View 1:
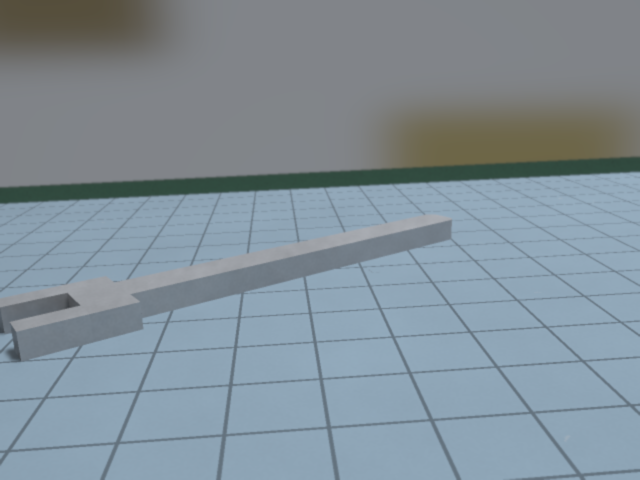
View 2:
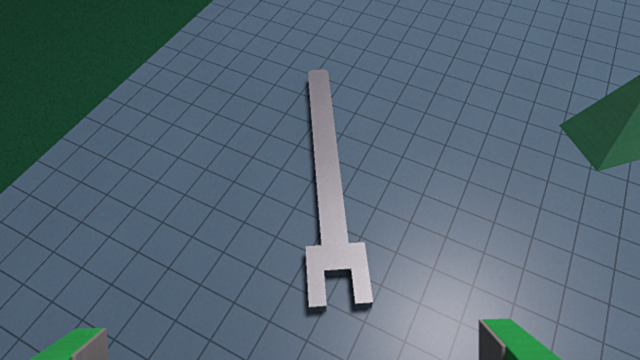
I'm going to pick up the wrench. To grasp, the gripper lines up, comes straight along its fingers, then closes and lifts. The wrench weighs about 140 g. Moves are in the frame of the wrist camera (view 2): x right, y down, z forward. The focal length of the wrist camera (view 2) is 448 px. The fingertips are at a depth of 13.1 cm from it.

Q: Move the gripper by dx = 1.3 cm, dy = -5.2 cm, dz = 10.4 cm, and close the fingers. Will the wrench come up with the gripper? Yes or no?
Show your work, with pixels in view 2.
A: Open fingertips: (226, 175) and (432, 169)
Their height above the table: 1.5 cm
Way in: clear.
Between the pads: nothing. They close 0.5 cm short of it.
Answer: No
